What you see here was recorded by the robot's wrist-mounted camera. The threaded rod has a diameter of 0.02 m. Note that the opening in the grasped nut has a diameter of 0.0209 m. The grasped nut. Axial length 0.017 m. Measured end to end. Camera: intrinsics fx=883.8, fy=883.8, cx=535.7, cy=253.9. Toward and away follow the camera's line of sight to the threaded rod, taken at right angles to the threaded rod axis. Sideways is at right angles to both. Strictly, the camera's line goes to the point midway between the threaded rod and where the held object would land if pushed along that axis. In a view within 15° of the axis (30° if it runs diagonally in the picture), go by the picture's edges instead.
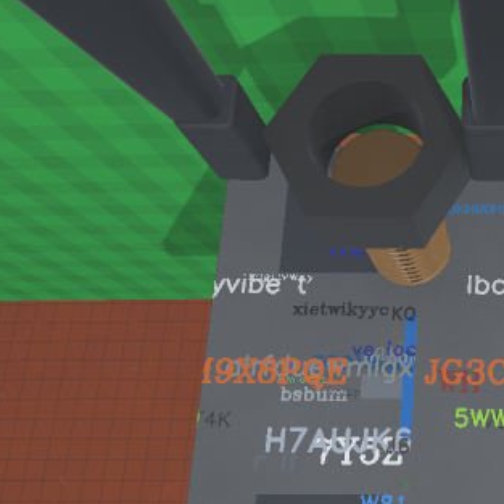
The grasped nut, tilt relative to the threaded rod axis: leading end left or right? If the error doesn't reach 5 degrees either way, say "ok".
ok
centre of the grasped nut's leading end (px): [380, 172]
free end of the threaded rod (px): [380, 172]
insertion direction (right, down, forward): [0.00, 0.32, 0.95]
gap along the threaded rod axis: 0.2 mm
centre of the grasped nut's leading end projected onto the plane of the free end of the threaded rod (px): [380, 172]
